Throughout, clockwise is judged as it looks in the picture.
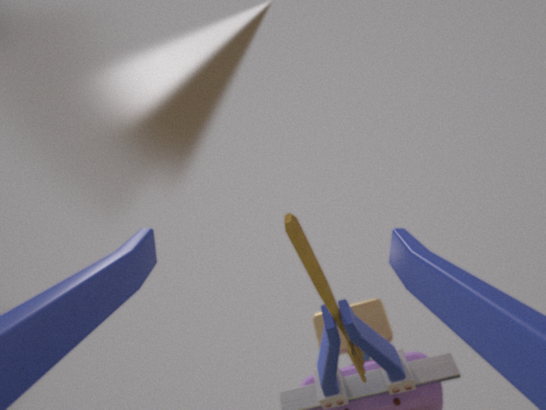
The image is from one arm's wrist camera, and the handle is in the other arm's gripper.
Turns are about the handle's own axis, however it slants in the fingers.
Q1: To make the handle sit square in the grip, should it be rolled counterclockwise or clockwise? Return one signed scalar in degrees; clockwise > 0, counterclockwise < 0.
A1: -10
